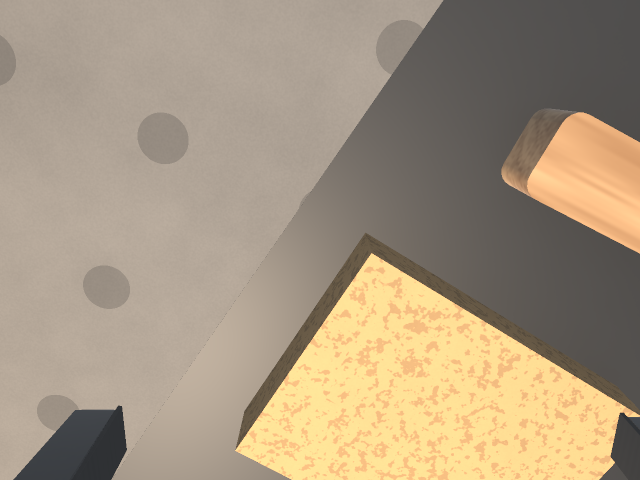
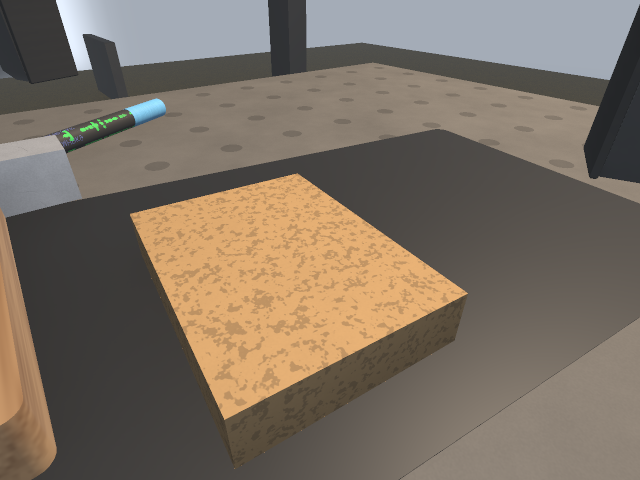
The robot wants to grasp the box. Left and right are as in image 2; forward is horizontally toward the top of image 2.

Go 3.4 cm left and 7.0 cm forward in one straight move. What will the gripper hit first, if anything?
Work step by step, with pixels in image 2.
Path of the gripper's tip: (247, 109) to (170, 45)
Height above the table: 9.2 cm to 9.2 cm
Nothing is in the way.
Answer: Nothing
